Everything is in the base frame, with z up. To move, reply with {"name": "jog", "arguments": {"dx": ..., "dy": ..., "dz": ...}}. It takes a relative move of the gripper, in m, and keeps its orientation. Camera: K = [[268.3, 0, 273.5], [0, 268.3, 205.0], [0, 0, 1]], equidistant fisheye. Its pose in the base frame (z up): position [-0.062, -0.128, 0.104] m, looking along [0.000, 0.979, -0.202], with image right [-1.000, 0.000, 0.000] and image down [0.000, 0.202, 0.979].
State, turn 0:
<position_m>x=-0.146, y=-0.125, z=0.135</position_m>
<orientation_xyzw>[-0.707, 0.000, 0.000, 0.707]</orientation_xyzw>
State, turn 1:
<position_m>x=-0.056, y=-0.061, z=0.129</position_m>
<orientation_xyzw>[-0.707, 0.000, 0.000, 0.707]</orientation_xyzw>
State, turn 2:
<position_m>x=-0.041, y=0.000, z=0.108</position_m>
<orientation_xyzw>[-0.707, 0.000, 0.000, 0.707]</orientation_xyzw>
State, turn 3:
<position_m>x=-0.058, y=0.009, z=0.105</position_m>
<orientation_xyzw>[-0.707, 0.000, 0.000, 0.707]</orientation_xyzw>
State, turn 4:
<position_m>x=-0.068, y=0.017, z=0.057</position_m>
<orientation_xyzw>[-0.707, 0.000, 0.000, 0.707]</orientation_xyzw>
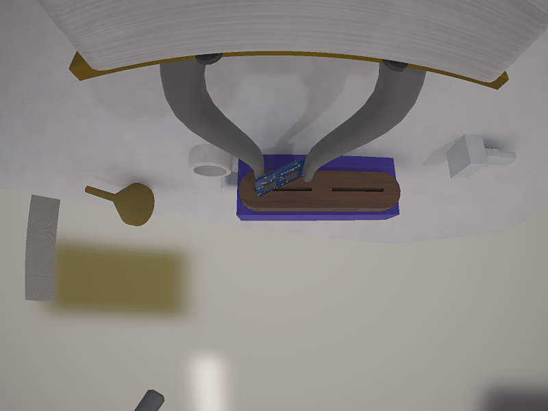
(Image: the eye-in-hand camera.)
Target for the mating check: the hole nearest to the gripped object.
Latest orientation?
[-0.707, 0.000, 0.000, 0.707]
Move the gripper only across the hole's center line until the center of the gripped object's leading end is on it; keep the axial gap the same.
{"name": "jog", "arguments": {"dx": 0.000, "dy": 0.000, "dz": 0.002}}
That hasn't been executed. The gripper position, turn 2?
x=-0.041, y=0.000, z=0.108
